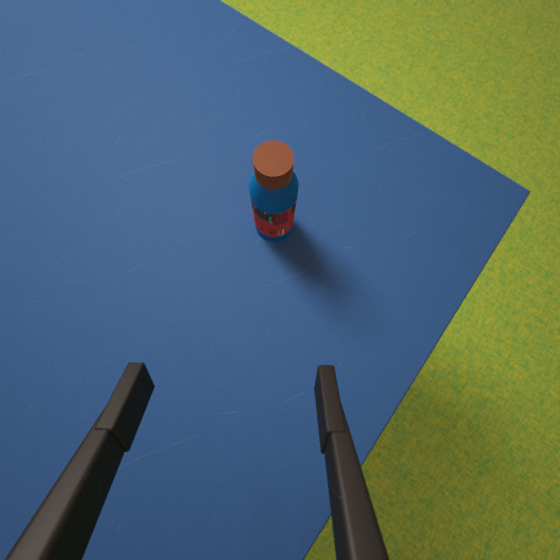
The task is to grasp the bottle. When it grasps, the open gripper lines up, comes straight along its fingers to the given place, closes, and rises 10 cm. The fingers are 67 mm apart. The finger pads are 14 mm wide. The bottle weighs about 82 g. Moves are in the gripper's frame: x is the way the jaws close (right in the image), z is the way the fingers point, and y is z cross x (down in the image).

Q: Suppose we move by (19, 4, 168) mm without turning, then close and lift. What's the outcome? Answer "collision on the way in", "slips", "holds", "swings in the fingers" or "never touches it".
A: holds

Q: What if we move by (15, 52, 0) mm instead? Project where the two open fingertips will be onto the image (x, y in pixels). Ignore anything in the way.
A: (206, 434) and (334, 435)

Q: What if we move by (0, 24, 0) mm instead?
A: (164, 405) and (310, 407)

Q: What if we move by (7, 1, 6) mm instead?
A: (173, 365) and (331, 367)

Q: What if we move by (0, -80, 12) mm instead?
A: (87, 155) and (341, 161)
